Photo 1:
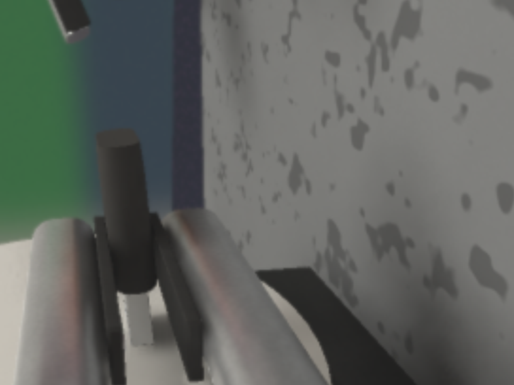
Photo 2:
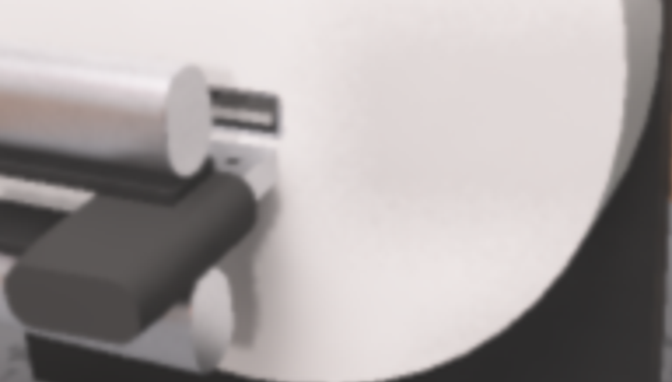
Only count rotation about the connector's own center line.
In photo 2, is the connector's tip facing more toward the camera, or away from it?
away
